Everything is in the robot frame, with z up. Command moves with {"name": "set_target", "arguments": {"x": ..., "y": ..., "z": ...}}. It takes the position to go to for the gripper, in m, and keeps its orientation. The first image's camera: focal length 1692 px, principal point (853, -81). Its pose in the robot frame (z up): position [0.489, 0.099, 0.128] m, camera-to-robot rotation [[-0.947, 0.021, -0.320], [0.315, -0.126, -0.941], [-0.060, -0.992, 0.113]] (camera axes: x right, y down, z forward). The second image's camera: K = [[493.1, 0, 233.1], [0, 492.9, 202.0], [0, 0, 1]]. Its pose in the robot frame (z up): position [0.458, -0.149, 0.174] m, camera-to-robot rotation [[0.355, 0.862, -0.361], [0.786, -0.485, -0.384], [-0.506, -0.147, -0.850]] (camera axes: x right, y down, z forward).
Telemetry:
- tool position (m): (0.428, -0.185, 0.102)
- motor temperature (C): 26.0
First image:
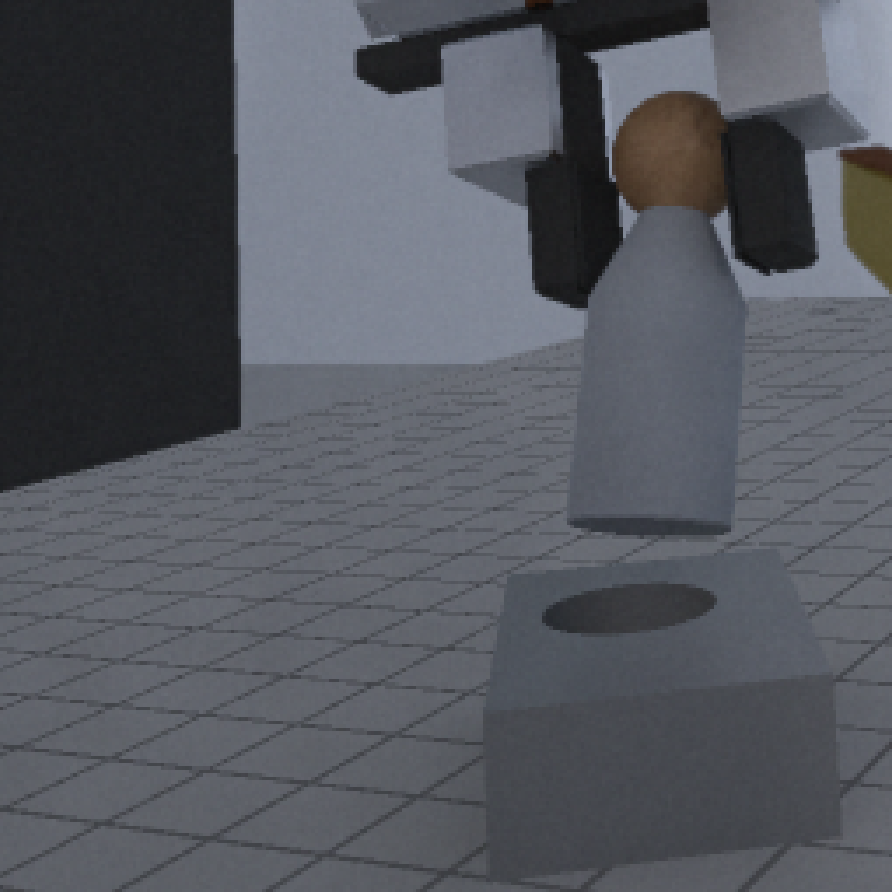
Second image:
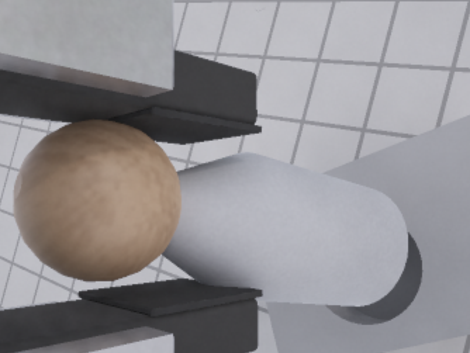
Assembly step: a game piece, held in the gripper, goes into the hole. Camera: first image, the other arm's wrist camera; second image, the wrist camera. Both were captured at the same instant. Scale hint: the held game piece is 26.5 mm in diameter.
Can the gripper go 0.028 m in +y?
{"name": "set_target", "arguments": {"x": 0.428, "y": -0.157, "z": 0.102}}
